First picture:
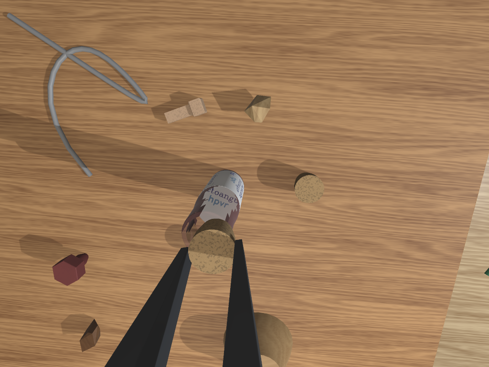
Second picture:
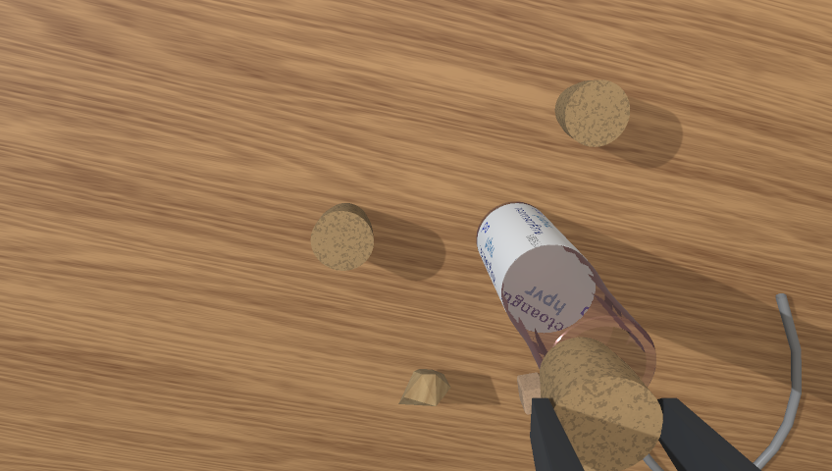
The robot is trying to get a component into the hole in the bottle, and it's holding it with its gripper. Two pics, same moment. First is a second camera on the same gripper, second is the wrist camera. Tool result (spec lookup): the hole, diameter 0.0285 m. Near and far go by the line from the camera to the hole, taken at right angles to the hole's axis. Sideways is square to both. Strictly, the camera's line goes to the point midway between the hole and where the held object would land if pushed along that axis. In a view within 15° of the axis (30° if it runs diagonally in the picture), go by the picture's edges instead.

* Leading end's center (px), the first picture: [216, 234]
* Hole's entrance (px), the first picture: [205, 234]
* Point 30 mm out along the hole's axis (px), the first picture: [197, 254]
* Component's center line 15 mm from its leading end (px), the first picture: [214, 243]
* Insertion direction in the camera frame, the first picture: [0.06, -0.25, 0.97]
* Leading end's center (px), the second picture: [578, 371]
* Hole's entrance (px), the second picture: [601, 367]
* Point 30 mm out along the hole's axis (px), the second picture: [642, 427]
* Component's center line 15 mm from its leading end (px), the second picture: [592, 399]
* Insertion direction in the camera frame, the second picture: [-0.05, -0.30, 0.95]
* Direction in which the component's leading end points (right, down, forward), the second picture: [0.01, -0.30, 0.95]
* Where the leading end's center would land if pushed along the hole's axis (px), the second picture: [575, 368]
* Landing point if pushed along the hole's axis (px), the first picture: [216, 233]
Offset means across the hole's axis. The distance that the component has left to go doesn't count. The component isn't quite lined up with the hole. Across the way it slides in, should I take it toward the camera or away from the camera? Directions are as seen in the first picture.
away
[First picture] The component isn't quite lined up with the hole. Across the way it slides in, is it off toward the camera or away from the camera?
toward
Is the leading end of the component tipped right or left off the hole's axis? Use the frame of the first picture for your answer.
Left
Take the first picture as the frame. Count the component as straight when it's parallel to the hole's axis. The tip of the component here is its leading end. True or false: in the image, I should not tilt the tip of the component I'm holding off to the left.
True
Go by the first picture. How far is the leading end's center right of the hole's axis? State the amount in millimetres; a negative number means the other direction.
6.9
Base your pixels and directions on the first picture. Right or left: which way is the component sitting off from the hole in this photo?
right
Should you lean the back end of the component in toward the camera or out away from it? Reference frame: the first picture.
away
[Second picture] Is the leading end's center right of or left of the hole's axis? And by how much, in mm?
6.7 mm left
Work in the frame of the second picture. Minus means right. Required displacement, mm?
-6.7 mm
